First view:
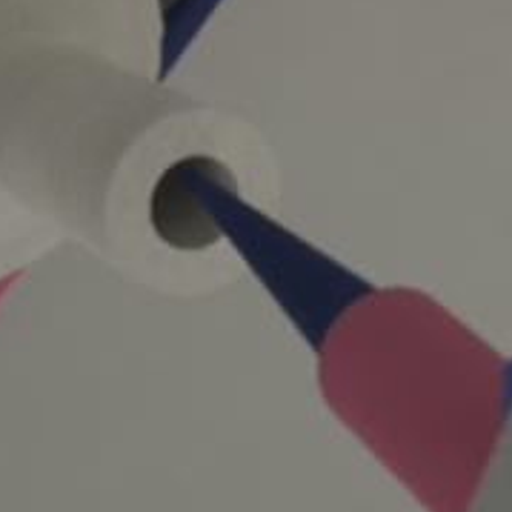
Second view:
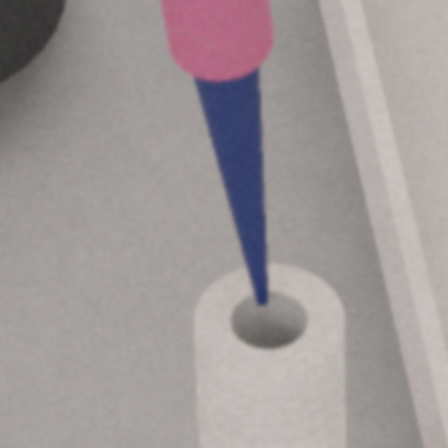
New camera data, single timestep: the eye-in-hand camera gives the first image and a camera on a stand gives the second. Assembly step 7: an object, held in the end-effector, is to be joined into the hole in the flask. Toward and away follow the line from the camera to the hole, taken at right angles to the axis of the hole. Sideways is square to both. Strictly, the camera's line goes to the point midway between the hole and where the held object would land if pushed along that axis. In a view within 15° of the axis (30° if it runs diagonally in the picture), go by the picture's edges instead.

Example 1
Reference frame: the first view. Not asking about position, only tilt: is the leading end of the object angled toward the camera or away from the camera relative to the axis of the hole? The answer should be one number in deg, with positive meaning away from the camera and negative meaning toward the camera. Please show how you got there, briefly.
If it were straight, the object would be seen about 27° from end-on
It's seen about 26° from end-on
Its rear end leans 27 - 26 = 1° toward the camera, so its leading end points away from the camera
=> +1

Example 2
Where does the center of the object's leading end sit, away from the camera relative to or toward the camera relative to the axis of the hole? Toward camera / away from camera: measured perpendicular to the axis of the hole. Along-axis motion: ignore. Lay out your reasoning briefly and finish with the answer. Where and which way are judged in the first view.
The first view: leading end at (189, 175), hole at (195, 202)
The second view: leading end at (262, 301), hole at (269, 320)
Let g be the gap along the axis, d the offset away from the first view's camera, and s the offset downward in the first view
s ≈ -1.5 mm
In the first view it looks -1.3 mm out along the axis: 0.45 g + 0.89 d + 0.01 s = -1.3
In the second view it looks 1.7 mm out along the axis: 0.66 g - 0.39 d - 0.64 s = 1.7
Solving: g = 0.2 mm, d = -1.5 mm
=> toward

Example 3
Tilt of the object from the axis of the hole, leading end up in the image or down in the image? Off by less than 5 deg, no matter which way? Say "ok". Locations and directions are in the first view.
up
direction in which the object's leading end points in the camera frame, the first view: [-0.44, -0.18, 0.88]
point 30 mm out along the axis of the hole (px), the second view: (262, 85)
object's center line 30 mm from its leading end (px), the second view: (229, 88)
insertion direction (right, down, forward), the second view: [-0.02, 0.61, 0.79]
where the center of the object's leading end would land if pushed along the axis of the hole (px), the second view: (262, 302)
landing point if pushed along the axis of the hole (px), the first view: (188, 174)

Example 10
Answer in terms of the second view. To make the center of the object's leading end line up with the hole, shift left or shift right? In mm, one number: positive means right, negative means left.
+0.5
